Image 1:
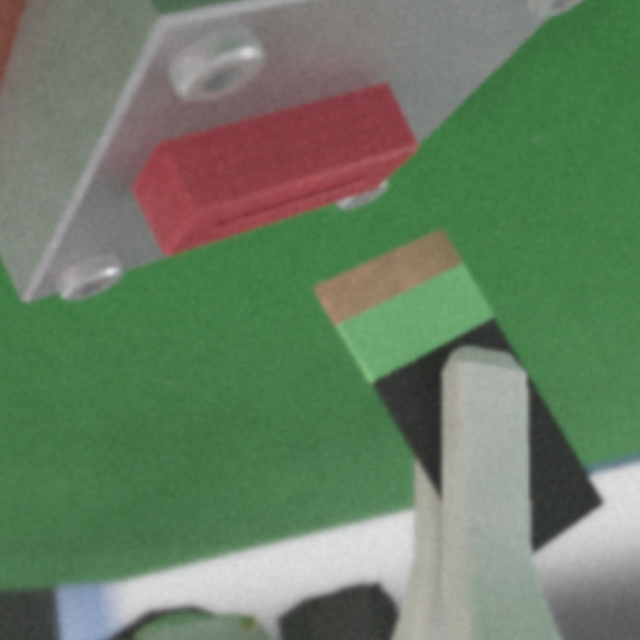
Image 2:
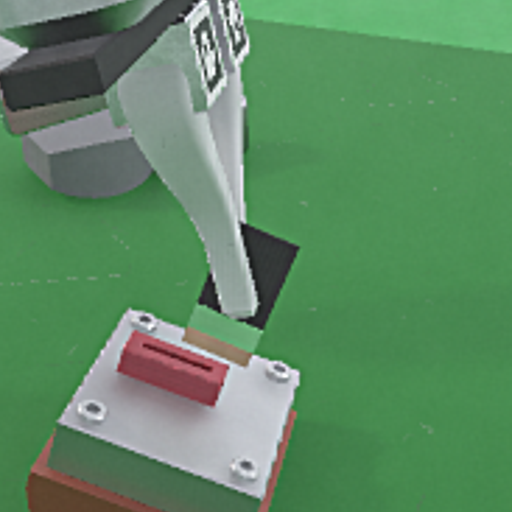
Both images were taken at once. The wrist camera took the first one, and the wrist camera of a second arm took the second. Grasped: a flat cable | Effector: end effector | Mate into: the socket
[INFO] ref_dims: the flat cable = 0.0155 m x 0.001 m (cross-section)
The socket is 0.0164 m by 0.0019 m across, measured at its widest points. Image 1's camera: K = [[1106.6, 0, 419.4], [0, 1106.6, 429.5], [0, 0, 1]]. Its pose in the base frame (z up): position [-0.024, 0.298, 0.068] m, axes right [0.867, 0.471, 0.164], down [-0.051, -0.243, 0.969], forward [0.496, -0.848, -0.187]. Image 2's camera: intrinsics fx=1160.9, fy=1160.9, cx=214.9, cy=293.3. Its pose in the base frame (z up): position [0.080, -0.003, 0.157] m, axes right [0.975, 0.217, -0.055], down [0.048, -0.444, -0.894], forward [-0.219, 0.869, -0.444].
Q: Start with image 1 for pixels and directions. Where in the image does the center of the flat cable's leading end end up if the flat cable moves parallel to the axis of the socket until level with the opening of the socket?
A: (349, 196)

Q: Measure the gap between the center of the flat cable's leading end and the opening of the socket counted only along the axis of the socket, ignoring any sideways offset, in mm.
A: 6.5 mm

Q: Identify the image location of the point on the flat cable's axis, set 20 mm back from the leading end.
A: (489, 439)

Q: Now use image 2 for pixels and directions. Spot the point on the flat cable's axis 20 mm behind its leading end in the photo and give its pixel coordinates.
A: (246, 277)

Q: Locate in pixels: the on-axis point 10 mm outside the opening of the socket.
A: (188, 320)

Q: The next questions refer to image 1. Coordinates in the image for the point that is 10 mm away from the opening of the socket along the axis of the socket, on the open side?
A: (346, 303)

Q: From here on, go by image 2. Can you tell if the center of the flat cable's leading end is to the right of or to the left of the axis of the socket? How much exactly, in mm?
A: right, 7.6 mm

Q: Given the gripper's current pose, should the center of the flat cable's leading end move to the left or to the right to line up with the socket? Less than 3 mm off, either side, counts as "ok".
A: left

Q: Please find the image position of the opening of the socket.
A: (177, 356)

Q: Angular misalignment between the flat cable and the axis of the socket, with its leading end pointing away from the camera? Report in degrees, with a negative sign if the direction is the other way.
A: -3

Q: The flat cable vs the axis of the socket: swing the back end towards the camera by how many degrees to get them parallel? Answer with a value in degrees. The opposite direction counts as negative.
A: 3

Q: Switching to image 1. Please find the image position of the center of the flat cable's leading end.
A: (380, 257)

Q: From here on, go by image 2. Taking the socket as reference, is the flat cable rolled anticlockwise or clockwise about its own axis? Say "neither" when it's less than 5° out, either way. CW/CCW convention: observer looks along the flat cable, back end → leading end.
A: neither

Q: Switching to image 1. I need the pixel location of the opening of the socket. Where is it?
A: (296, 201)

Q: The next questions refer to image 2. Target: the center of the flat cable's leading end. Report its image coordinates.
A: (214, 353)

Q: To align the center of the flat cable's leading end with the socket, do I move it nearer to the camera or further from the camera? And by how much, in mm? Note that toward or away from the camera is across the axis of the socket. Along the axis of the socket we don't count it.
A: further, 4.3 mm

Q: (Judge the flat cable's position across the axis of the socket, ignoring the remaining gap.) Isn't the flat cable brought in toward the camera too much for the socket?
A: Yes

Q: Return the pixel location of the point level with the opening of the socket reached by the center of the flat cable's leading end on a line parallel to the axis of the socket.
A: (206, 377)

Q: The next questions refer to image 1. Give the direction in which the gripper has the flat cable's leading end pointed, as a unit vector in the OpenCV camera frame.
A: [-0.51, -0.86, 0.02]
